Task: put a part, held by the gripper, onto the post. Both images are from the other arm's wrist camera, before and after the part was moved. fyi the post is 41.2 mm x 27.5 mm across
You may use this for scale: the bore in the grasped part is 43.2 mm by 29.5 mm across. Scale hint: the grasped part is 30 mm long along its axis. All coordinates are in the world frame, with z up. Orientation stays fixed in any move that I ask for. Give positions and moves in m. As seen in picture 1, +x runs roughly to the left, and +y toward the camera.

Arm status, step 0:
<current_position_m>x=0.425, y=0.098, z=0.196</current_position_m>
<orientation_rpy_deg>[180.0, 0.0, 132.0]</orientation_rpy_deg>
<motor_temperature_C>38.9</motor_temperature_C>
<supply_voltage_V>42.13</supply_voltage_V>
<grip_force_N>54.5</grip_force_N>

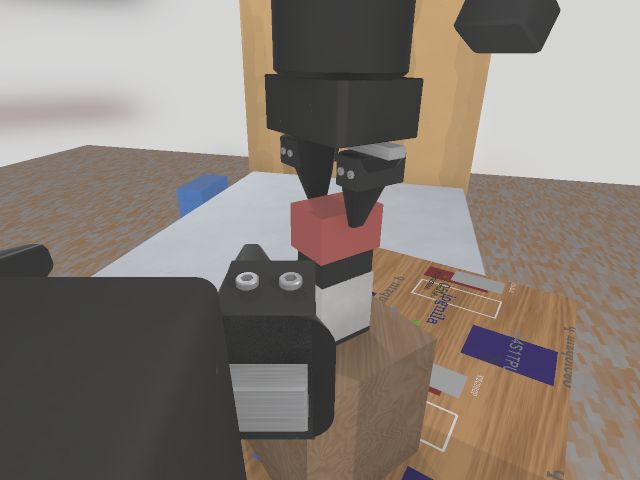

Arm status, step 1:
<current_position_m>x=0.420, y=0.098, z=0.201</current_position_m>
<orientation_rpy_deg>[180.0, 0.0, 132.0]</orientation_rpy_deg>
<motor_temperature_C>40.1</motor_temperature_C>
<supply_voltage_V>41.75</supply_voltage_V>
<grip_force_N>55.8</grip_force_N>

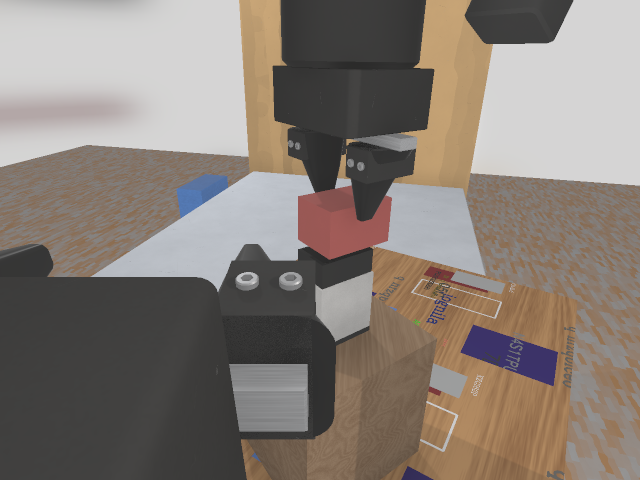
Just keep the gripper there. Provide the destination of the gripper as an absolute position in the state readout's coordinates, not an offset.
x=0.420, y=0.098, z=0.201

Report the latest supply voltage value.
41.75 V

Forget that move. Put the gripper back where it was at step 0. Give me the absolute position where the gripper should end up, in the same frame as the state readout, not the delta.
x=0.425, y=0.098, z=0.196
